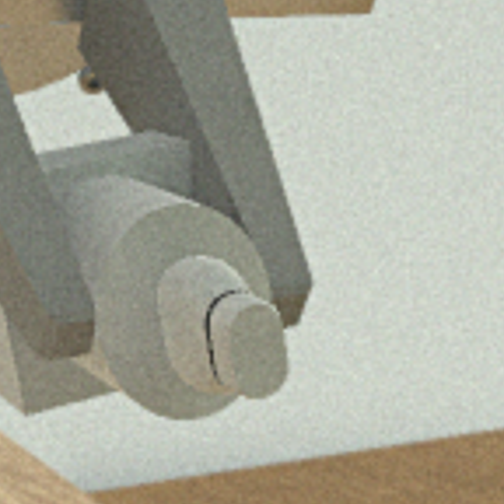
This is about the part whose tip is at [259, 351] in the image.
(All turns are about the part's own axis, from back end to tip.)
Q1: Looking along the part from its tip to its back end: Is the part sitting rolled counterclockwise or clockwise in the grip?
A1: Counterclockwise

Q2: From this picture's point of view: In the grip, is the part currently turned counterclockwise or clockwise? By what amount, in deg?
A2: 7 deg counterclockwise

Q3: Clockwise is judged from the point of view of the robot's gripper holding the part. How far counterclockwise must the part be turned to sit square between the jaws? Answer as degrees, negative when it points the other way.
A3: 7

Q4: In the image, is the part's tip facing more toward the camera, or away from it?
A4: Toward

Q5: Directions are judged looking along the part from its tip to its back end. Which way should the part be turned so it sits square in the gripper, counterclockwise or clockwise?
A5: Clockwise
